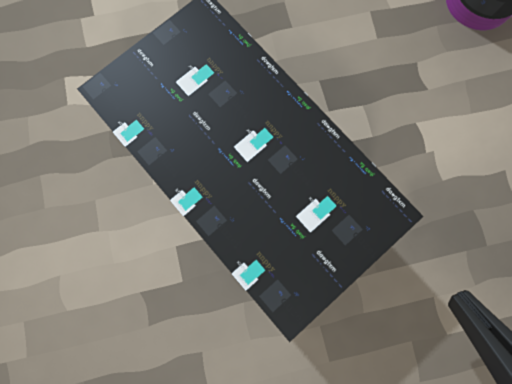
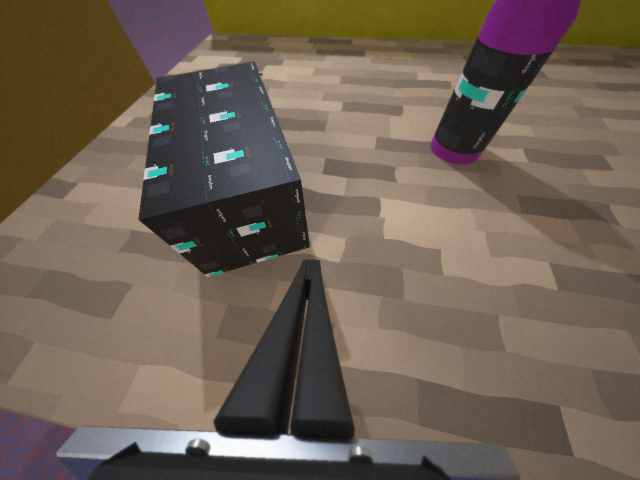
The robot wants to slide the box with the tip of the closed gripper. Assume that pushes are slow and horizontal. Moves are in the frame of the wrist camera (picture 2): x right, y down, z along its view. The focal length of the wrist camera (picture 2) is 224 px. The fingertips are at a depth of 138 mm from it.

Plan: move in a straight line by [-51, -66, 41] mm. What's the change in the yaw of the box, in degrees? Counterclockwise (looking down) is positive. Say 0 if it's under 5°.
0

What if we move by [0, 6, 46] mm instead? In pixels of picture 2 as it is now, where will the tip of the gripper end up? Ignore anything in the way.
[313, 268]

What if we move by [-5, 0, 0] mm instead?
[304, 268]

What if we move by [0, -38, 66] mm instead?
[314, 217]

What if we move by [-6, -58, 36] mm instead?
[305, 188]

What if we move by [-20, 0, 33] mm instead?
[286, 263]

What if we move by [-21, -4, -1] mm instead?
[276, 262]

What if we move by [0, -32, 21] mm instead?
[313, 219]

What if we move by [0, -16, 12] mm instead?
[312, 242]
